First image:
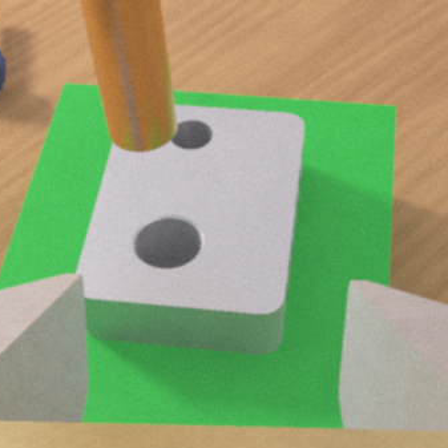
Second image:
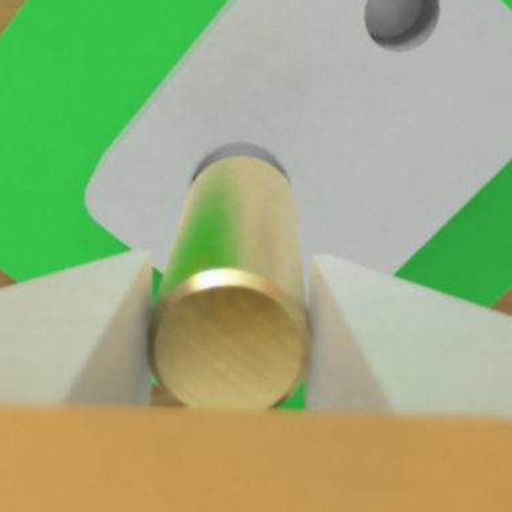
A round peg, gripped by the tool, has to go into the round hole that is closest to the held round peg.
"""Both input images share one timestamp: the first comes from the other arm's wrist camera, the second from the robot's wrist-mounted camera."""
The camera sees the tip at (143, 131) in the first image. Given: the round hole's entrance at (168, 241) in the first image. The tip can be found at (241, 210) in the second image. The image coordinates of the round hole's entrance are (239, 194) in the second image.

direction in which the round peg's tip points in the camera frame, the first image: [0.07, 0.56, 0.83]
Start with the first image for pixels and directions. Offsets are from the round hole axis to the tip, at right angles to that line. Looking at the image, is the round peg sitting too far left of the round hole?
Yes
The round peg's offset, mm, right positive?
-4 mm
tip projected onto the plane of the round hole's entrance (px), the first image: (154, 223)
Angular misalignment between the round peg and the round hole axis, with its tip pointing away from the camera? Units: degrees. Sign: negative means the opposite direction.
-2
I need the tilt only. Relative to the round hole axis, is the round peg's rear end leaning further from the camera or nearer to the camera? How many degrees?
2° further
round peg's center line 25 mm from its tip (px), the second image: (237, 254)
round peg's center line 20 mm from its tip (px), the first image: (133, 73)
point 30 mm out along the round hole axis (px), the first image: (160, 172)
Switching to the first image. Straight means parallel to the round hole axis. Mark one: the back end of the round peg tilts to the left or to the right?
left
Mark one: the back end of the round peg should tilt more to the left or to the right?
right
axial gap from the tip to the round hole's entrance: 38 mm
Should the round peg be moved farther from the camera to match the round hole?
No
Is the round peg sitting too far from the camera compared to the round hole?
Yes
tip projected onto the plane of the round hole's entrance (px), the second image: (241, 154)
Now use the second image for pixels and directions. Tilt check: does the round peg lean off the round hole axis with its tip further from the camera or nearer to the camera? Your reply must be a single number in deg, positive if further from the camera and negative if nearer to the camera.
3
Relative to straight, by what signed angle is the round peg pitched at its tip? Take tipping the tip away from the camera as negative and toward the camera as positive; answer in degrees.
-3°
